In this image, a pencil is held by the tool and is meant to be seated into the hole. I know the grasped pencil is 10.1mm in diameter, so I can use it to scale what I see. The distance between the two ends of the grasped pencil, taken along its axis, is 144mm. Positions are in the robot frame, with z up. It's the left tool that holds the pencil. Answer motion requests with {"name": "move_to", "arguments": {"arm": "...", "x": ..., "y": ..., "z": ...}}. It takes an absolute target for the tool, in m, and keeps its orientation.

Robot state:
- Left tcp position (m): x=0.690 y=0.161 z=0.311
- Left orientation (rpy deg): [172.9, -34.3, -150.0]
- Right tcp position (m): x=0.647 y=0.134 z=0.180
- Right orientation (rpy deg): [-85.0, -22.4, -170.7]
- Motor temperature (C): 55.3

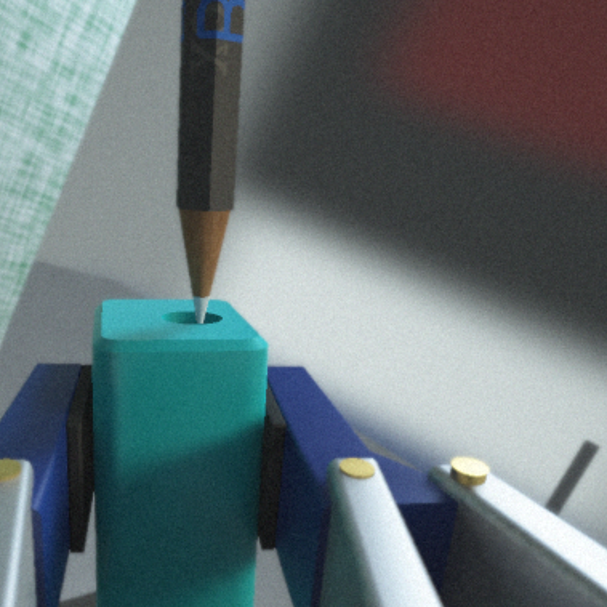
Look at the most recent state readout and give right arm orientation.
[-85.0, -22.4, -170.7]
